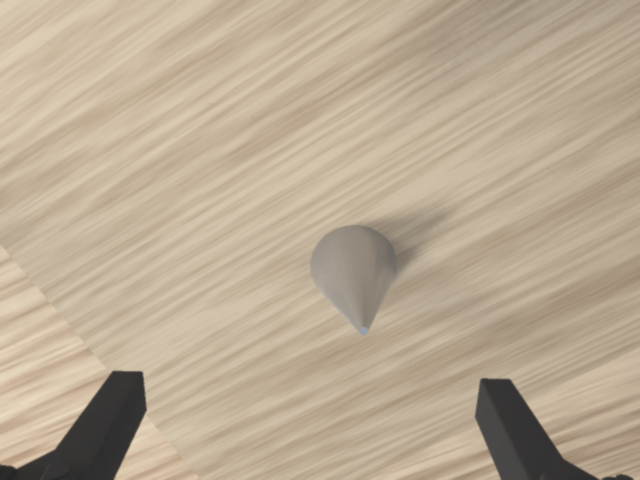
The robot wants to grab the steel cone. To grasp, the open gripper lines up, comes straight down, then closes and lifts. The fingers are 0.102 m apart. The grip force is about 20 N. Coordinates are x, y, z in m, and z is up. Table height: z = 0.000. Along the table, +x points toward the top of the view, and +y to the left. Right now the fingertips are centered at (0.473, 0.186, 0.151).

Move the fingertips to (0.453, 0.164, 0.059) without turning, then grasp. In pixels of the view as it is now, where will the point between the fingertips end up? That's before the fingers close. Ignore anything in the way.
(361, 316)

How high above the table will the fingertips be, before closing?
0.059 m

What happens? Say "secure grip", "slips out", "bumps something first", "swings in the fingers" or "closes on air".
secure grip

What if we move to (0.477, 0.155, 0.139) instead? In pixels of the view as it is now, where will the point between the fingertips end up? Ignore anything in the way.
(407, 363)

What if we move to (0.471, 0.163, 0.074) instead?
(368, 295)

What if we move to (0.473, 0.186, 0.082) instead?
(313, 297)

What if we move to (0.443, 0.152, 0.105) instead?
(398, 389)
